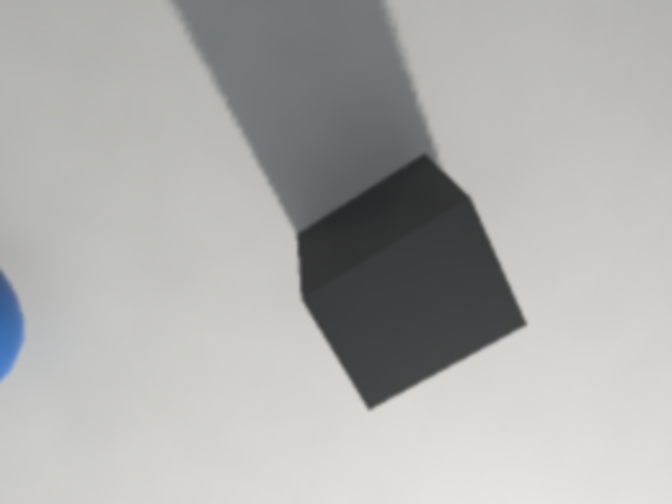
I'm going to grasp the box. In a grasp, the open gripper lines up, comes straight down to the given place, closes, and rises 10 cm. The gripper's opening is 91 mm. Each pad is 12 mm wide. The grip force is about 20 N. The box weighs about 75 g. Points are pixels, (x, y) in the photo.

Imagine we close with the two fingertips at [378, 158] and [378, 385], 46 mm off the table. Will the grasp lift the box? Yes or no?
Yes
